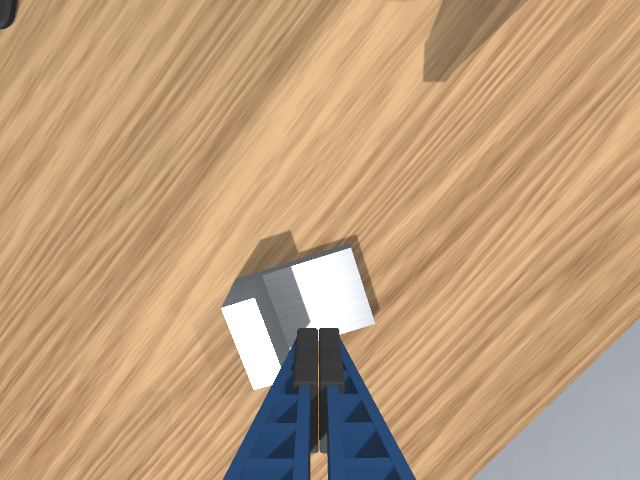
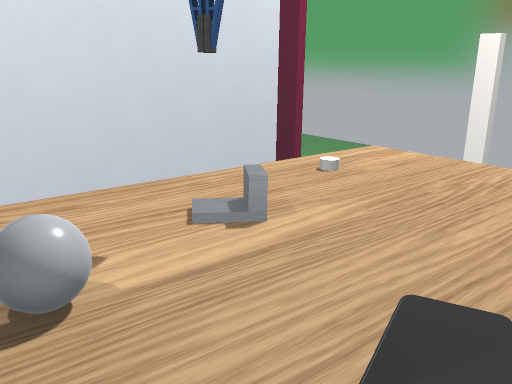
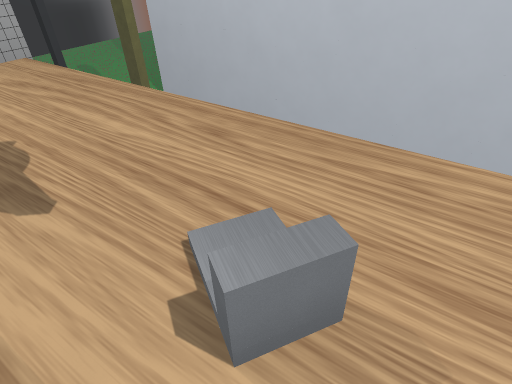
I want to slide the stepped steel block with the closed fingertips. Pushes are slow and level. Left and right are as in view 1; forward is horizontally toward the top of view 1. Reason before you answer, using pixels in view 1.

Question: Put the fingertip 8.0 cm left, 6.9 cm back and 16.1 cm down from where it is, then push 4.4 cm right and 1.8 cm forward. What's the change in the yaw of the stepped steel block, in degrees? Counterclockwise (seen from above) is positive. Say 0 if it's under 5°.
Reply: Center of mass: [283, 314]
Path: [197, 335] to [263, 309]
Looking along the push, its line passes 0.7 cm left of the center of mass.
Pushing on the left turns it clockwise.
Answer: -18
